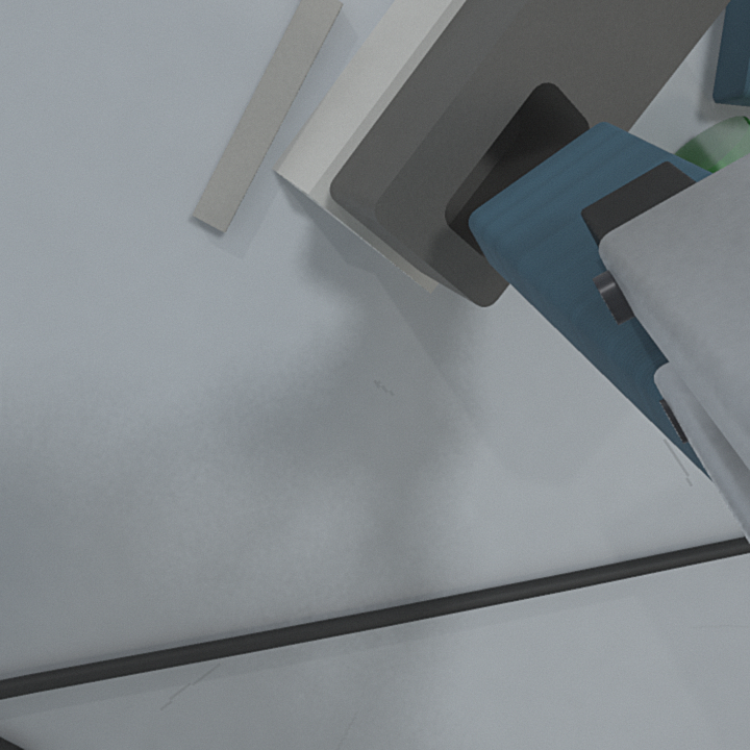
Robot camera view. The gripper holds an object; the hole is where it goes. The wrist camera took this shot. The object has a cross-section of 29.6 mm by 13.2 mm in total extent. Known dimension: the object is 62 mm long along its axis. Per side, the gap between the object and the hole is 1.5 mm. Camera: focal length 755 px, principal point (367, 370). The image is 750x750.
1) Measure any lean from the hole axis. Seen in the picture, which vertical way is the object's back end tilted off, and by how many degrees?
Down, 12°

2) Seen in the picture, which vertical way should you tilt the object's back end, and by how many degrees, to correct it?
Up, 12°

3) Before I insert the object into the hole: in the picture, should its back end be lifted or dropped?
Lifted

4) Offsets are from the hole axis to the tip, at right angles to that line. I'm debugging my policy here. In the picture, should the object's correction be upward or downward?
Upward

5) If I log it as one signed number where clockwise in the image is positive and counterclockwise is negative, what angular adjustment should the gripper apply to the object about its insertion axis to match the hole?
-15°

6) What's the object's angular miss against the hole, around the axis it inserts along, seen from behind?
15 degrees clockwise

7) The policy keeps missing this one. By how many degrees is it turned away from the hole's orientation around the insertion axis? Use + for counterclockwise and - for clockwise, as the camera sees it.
-15°
